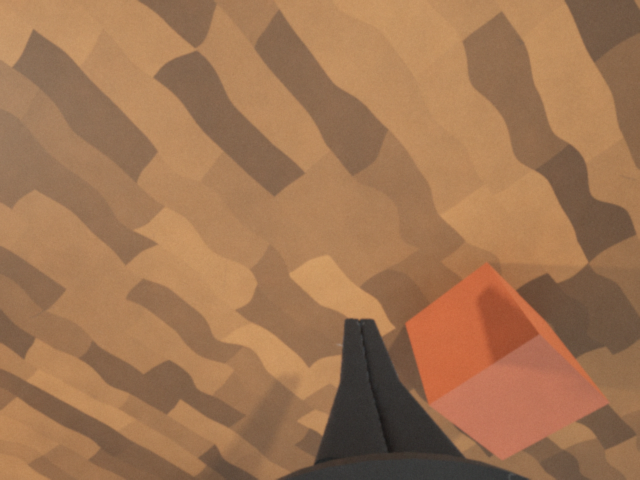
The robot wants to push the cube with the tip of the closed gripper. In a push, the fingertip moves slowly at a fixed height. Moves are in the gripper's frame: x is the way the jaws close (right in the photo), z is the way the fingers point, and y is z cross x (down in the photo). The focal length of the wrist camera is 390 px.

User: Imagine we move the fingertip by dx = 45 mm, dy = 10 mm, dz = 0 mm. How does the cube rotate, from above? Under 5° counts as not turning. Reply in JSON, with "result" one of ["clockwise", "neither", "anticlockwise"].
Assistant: {"result": "clockwise"}

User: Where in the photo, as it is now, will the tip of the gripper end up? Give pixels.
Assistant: (502, 349)

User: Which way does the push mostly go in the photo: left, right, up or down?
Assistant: right

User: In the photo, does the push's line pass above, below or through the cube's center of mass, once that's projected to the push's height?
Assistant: Above it

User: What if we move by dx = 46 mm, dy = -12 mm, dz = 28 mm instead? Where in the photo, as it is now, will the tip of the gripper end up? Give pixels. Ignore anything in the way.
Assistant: (487, 246)

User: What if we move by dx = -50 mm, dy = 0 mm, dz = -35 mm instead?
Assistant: (147, 423)
